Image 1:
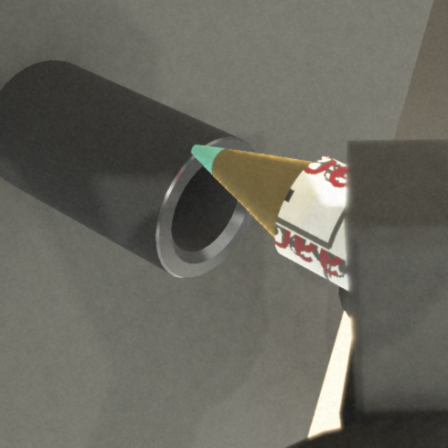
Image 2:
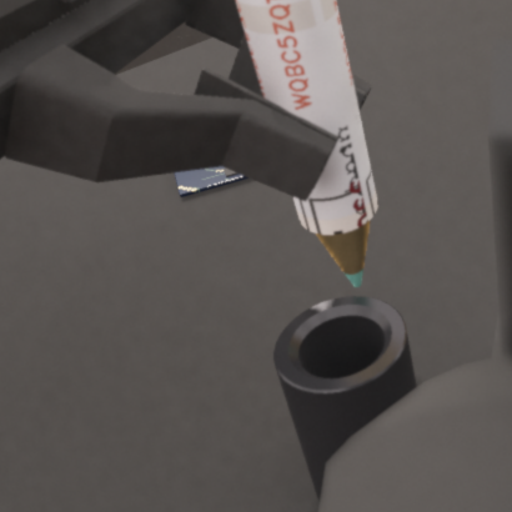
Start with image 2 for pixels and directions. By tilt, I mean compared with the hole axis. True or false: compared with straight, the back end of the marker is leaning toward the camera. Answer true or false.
true

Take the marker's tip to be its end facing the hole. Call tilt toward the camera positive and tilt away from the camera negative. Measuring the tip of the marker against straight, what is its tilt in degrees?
-3.1°

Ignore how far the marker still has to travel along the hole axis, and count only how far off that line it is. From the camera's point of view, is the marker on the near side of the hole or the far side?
The far side.

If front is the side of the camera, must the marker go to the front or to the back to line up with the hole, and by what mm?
To the front, 17 mm.

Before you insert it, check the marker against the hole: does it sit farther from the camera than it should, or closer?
Farther

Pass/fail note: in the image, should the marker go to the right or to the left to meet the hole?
To the left
